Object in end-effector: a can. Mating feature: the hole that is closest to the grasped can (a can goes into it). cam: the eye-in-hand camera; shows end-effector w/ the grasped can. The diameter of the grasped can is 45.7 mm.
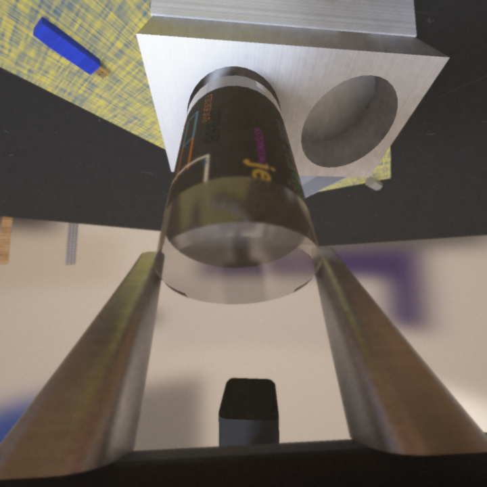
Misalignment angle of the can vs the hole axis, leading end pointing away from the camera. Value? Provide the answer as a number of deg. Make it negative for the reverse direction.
0
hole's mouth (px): (234,124)
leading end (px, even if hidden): (234,130)
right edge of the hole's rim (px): (280,123)
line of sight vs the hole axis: 27°
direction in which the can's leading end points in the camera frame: [-0.04, -0.83, 0.56]
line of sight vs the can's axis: 28°
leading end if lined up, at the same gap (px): (234,130)
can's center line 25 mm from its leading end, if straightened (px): (235,161)
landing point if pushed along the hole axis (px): (234,124)
